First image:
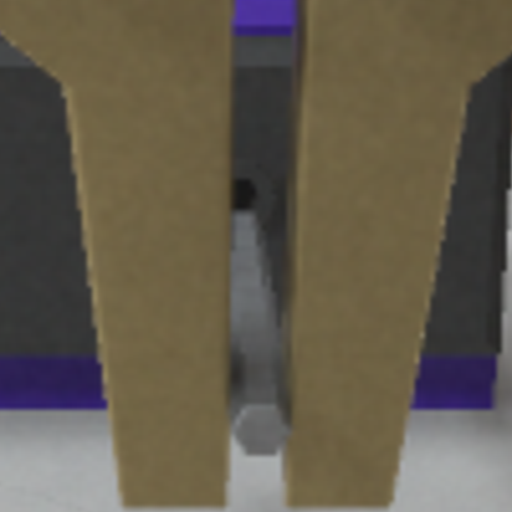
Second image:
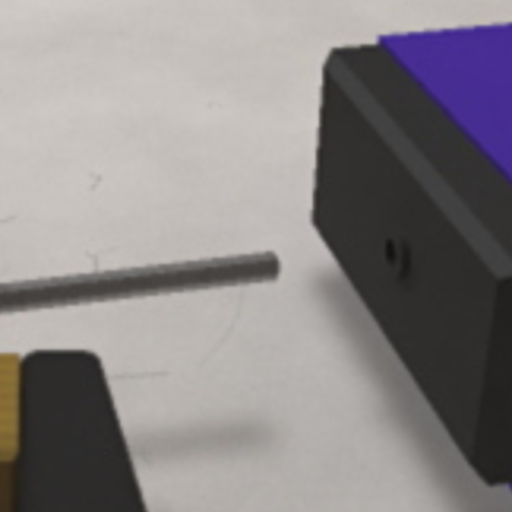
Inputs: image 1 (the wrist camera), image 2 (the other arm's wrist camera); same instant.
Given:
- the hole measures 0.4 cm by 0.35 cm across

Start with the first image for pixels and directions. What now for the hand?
It's lined up and straight, so guide it straight in.
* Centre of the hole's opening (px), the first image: (239, 197)
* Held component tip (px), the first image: (241, 231)
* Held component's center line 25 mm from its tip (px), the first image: (249, 303)
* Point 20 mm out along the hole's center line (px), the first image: (243, 243)
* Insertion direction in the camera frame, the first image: [0.00, -0.38, 0.93]
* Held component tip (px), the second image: (276, 265)
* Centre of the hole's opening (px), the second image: (390, 252)
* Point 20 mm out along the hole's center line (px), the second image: (240, 270)
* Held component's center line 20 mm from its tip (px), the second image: (122, 284)
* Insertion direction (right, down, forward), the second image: [0.99, -0.10, 0.14]
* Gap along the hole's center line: 15.3 mm
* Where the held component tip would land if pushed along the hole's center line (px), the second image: (390, 252)
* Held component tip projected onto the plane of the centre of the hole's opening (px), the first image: (239, 196)
